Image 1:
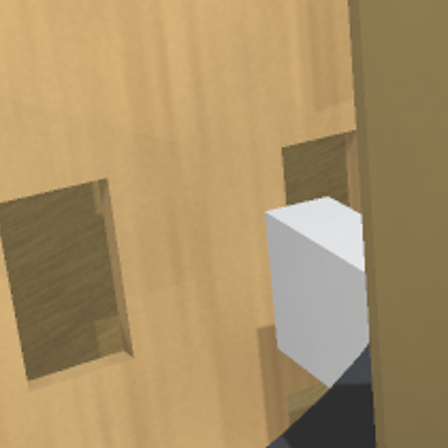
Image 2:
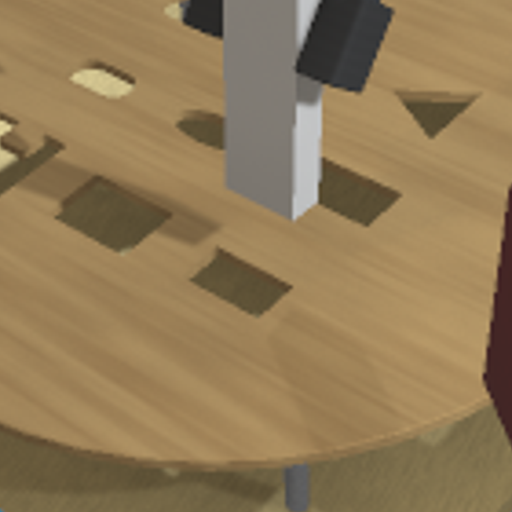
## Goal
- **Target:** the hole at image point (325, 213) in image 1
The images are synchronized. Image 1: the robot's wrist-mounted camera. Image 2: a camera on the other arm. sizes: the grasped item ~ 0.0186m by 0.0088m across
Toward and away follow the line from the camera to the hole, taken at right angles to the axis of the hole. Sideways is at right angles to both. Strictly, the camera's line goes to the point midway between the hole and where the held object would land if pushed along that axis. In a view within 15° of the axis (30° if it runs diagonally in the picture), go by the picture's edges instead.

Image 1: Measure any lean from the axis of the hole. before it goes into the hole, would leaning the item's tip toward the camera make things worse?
no
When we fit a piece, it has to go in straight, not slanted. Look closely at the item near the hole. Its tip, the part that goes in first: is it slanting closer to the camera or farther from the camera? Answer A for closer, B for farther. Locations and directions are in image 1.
B
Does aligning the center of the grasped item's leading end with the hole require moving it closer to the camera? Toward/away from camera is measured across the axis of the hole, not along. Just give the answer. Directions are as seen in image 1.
no
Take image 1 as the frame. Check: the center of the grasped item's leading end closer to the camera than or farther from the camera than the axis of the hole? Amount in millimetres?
closer, 10.6 mm
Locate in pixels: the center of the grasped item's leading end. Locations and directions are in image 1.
(302,272)
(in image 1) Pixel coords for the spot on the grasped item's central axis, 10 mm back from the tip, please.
(341,298)
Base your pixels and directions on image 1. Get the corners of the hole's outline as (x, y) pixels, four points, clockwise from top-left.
(281,147), (356,129), (365,273), (294,296)
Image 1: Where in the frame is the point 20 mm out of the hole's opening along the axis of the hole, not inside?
(410,252)
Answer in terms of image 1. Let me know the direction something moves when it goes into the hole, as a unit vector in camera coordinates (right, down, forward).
[-0.65, -0.30, 0.70]
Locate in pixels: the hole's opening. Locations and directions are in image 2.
(236,281)
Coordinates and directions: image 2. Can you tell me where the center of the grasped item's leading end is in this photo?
(271,195)
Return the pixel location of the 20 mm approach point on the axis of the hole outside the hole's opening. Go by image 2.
(231,213)
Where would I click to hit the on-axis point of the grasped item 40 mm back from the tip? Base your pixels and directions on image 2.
(273,33)
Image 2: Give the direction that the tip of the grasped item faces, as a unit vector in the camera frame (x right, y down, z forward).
[0.05, 0.74, 0.67]
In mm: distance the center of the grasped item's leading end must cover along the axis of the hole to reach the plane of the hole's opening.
15.3 mm
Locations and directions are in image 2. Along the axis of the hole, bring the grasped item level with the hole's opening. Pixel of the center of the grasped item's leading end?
(273,246)
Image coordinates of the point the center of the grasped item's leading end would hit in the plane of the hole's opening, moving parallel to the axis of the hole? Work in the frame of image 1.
(241,240)
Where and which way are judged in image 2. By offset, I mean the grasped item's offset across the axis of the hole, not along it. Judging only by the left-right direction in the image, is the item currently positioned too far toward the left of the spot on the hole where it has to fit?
No
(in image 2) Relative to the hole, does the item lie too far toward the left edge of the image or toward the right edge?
It lies too far toward the right edge.
